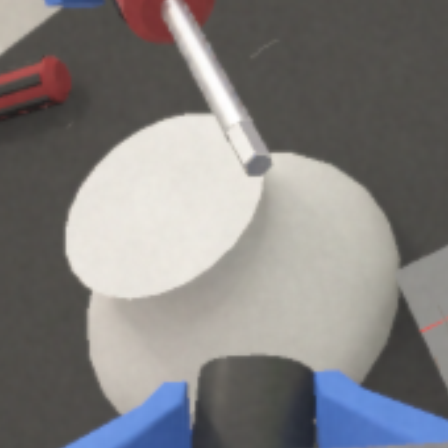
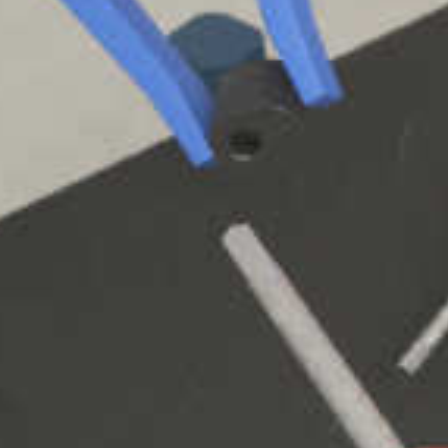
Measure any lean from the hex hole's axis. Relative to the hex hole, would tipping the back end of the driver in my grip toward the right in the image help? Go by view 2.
No
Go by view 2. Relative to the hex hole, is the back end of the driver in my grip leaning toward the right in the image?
Yes
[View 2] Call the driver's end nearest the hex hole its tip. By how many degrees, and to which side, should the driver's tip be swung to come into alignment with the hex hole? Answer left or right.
28 degrees, right
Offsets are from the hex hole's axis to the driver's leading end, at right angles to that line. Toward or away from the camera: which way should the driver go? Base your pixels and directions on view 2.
Away from the camera
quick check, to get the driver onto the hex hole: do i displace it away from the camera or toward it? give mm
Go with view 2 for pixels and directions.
away from the camera, 7.5 mm
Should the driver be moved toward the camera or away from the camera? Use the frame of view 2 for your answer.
away from the camera
